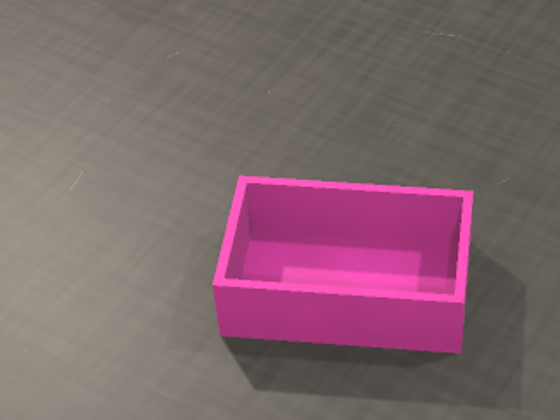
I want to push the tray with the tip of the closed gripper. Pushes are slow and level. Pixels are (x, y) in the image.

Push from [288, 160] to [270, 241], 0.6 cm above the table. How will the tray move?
It slides, and turns counterclockwise by about 15° (seen from above).
